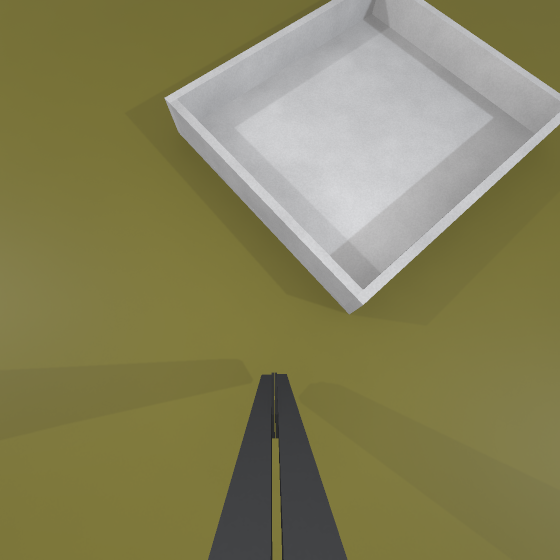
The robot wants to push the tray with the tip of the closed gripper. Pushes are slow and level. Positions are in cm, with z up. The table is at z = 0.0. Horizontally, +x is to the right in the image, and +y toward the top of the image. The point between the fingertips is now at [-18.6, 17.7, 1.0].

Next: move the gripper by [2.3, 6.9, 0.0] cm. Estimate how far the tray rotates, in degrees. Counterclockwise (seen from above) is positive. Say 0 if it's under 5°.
0

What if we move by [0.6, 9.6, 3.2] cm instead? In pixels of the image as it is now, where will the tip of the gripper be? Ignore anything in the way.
[291, 100]

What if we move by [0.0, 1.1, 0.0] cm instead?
[274, 350]
